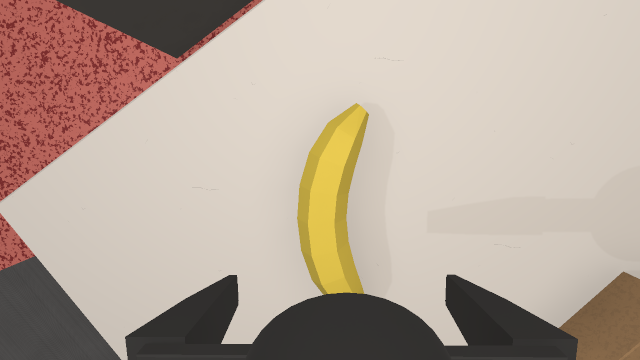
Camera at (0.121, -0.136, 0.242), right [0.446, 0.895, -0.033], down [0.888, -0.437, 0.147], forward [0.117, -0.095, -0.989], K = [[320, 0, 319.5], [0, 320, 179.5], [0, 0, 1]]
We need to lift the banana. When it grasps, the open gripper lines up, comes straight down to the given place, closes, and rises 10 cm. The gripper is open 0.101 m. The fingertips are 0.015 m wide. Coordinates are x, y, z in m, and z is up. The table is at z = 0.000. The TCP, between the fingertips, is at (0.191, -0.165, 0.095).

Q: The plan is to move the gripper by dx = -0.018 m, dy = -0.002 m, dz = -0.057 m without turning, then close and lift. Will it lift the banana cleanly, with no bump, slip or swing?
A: No

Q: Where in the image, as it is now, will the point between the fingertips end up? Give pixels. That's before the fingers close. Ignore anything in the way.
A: (323, 224)

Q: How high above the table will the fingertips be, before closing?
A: 0.038 m
